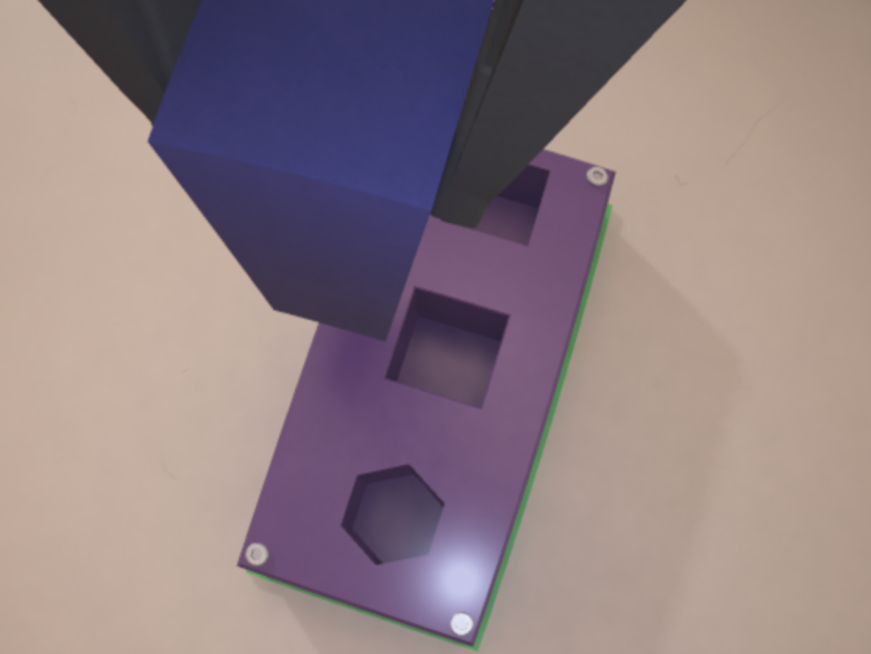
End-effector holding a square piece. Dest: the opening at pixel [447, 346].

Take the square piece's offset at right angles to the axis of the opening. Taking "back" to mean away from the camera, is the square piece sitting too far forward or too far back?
too far back
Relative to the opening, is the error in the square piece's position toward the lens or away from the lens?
Away from the lens
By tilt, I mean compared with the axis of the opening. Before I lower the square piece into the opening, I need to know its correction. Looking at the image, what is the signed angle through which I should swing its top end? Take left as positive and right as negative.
5°
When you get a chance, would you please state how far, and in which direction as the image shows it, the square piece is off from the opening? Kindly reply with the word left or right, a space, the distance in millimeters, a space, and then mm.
left 22.9 mm
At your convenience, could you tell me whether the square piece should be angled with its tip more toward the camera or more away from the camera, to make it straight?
Toward
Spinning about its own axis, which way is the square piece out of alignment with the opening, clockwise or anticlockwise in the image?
It's out anticlockwise.
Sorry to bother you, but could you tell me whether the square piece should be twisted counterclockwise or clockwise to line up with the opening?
Clockwise
